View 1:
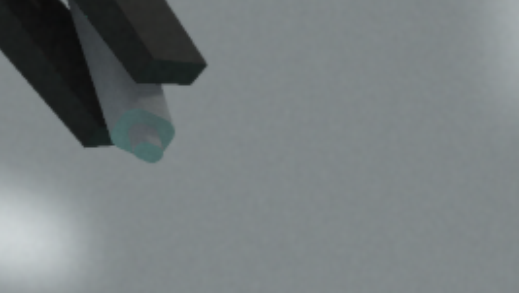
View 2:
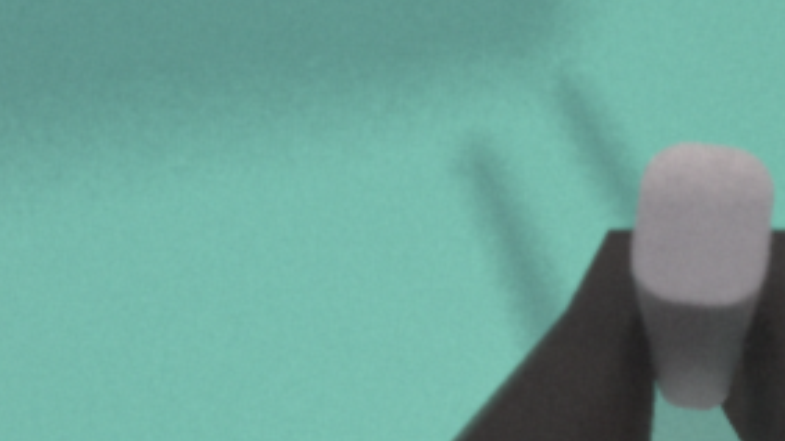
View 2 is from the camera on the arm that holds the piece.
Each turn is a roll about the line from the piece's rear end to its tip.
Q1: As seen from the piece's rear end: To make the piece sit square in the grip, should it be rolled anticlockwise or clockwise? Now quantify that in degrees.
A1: anticlockwise, 7°
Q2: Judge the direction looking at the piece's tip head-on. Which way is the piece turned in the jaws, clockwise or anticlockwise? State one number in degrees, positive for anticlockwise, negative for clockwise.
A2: 7
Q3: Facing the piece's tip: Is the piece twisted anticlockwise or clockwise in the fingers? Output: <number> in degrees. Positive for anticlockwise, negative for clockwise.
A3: 7
